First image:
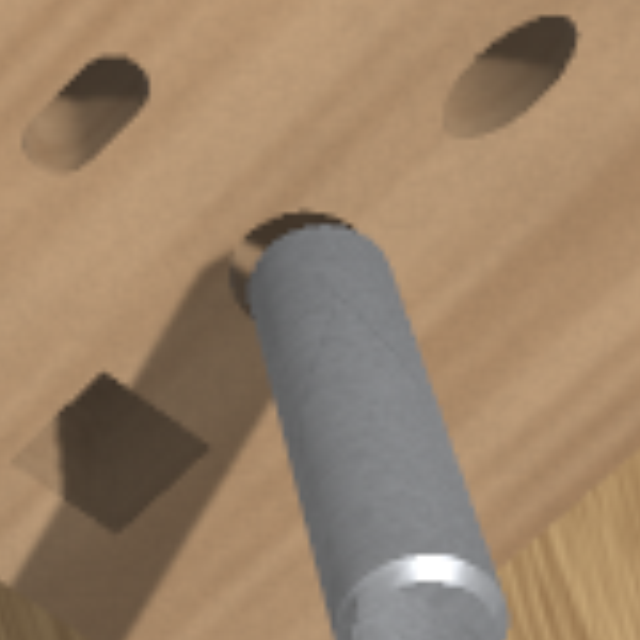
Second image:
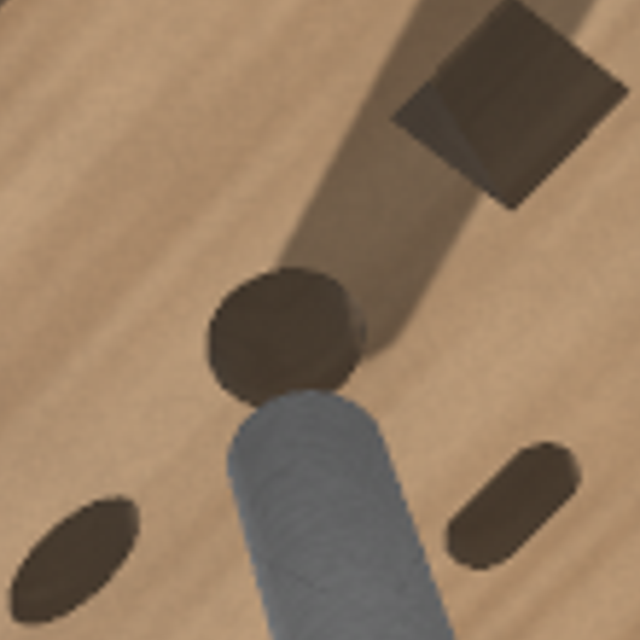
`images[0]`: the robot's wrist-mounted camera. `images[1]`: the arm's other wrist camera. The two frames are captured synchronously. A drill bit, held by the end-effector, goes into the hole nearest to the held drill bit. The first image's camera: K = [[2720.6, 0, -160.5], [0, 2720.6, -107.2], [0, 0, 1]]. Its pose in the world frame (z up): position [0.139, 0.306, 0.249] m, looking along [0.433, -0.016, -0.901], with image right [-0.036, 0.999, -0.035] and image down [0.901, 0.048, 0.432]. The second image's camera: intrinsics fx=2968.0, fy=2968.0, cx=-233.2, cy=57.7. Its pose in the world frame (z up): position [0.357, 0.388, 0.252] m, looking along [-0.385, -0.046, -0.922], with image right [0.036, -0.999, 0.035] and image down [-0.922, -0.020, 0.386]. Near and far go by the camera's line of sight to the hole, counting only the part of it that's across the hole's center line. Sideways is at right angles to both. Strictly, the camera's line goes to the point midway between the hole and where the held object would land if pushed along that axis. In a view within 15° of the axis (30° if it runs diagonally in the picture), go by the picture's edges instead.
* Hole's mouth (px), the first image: [301, 273]
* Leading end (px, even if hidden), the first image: [317, 279]
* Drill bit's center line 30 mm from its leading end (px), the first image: [390, 524]
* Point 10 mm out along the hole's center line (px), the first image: [317, 346]
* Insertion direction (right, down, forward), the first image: [0.03, -0.43, 0.90]
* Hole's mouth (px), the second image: [285, 340]
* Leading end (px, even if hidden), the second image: [303, 451]
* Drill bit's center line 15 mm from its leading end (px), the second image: [341, 573]
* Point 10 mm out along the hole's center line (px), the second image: [314, 409]
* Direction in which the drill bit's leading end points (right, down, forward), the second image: [0.00, -0.41, 0.91]
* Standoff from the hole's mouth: 0.8 cm
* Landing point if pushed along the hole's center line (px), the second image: [281, 396]
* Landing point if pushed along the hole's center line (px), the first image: [305, 224]
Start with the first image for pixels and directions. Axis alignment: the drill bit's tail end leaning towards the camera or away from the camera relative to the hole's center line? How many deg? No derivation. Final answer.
Towards, 1°
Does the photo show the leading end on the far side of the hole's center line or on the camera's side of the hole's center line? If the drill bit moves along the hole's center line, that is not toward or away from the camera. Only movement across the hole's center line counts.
Camera's side
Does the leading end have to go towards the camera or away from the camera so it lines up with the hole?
Away
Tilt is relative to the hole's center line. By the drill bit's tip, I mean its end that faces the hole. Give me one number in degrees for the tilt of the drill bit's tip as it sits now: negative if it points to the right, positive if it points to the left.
+2°
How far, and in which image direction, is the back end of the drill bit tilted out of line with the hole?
2° to the right
